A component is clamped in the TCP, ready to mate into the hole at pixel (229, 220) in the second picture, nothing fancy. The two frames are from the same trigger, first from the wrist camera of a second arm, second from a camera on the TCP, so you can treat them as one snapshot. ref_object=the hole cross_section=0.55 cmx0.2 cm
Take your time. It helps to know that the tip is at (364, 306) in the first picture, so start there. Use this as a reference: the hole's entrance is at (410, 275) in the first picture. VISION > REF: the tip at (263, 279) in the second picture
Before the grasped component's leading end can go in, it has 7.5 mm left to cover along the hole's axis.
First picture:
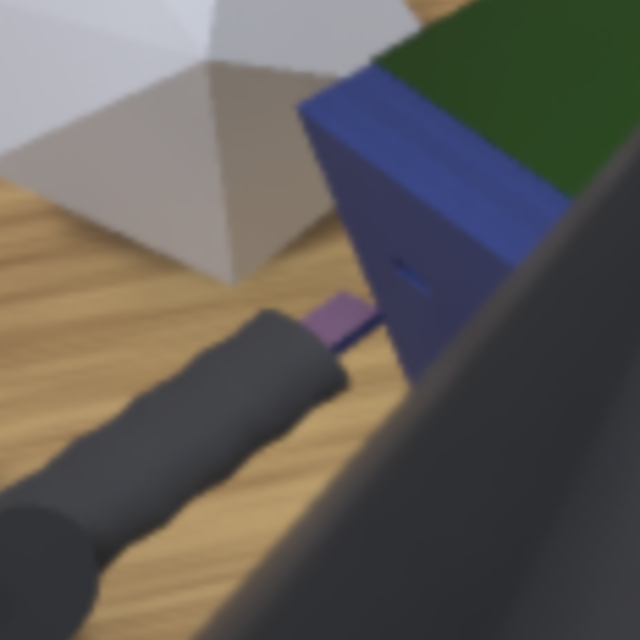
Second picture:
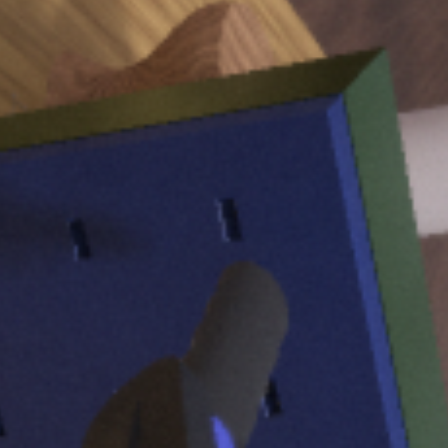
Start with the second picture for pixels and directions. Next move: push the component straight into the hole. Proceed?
No. Swing the component's rear end 5° left and 7° up in the image, pivoting on its tip. Move the component 6.8 mm left and 4.8 mm up in the image. Then push it straight in.

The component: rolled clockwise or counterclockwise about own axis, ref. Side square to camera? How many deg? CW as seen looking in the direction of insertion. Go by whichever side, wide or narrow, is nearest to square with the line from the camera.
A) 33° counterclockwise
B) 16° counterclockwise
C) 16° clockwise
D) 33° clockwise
A
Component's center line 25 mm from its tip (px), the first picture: (140, 467)
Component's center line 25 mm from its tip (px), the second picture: (221, 384)
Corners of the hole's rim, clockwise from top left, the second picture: (217, 201), (232, 198), (241, 238), (227, 240)
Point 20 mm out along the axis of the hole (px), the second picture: (181, 272)
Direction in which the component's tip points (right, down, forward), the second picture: [0.22, -0.54, 0.81]
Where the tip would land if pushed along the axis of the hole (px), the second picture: (278, 259)
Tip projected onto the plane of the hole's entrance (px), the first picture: (431, 263)
